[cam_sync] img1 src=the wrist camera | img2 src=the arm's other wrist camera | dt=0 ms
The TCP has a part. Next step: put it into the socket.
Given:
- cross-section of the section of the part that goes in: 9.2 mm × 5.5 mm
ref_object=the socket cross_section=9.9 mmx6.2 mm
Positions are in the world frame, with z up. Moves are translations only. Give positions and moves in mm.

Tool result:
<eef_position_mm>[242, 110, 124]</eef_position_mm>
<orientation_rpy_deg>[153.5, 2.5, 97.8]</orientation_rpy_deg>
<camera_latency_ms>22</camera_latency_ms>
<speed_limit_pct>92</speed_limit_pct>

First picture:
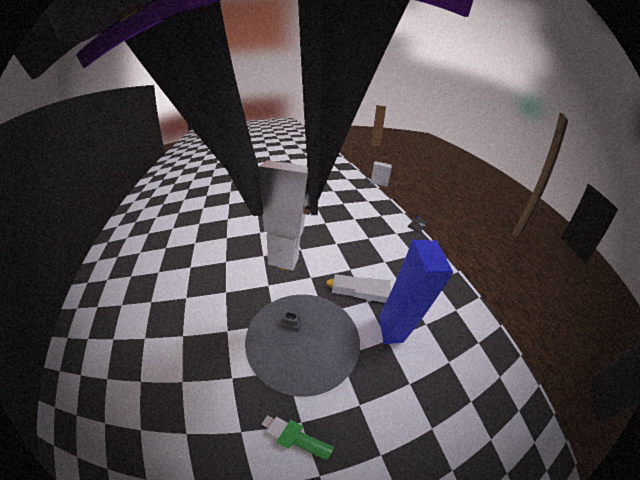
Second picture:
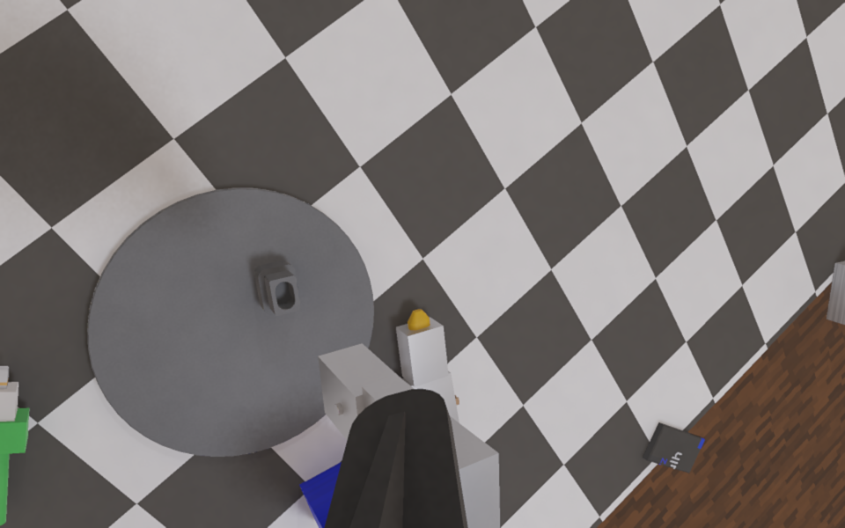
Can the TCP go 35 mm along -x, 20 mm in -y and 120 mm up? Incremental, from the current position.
[-35, -20, 120]
